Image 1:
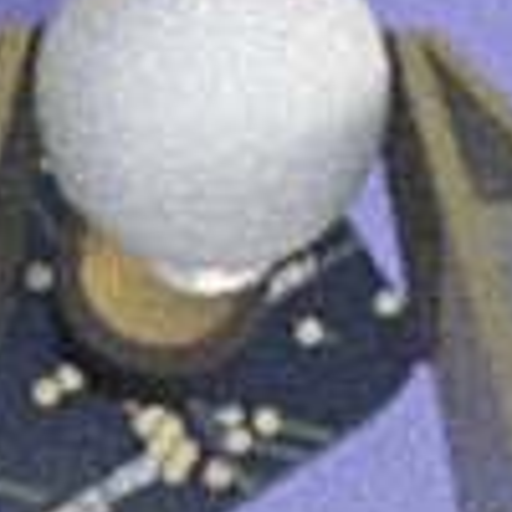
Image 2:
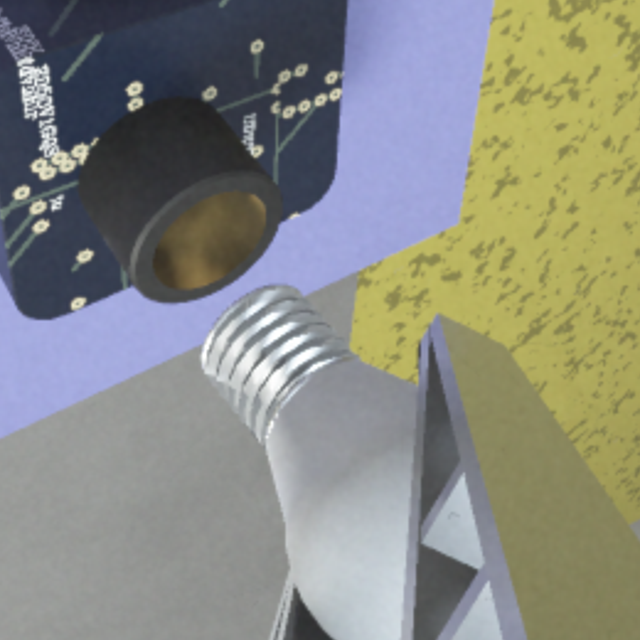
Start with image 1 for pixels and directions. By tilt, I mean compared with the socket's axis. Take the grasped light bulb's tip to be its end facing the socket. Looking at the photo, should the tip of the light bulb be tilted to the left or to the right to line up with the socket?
To the left.
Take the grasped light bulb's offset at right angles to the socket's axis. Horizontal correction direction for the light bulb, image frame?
left
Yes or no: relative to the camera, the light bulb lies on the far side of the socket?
Yes
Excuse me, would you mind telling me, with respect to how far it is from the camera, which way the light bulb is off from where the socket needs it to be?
Too far from the camera
